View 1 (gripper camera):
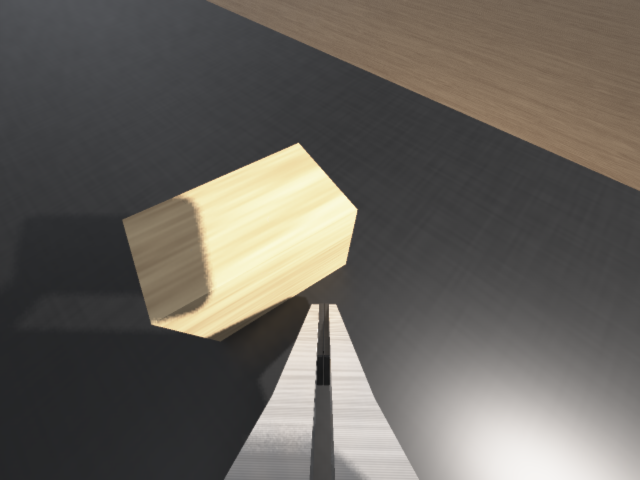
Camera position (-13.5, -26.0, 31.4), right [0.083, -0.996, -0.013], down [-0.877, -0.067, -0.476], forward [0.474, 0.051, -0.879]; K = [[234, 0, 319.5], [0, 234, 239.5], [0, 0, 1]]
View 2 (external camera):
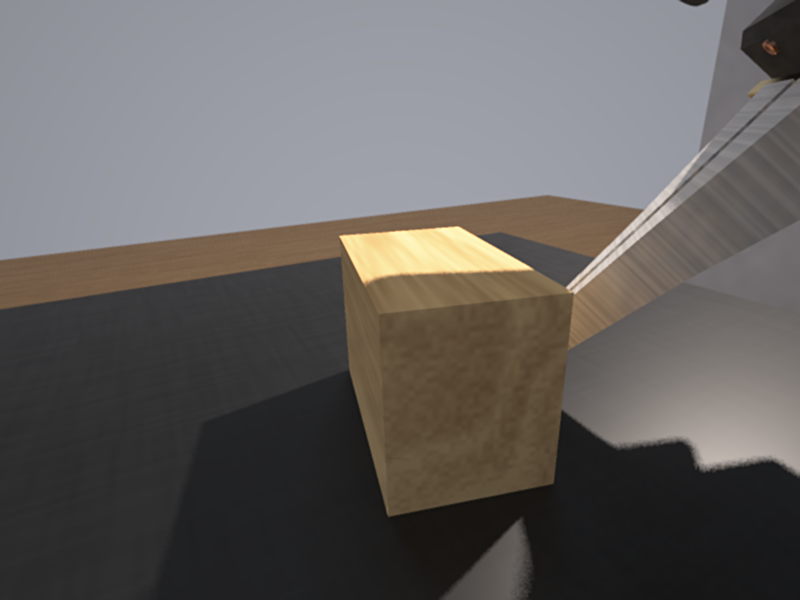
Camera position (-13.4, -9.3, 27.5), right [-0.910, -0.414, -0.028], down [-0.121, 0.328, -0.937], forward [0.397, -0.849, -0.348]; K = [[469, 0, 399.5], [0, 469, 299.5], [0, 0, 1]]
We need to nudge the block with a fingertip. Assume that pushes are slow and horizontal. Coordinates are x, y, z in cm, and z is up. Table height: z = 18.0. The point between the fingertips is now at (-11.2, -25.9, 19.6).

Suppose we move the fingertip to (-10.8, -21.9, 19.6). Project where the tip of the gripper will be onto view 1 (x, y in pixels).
(246, 300)

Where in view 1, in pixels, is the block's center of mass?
(257, 246)

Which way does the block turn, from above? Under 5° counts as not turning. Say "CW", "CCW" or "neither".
CW

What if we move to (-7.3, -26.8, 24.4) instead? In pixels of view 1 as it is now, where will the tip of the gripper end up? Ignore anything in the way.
(355, 187)

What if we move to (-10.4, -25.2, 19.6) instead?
(312, 297)
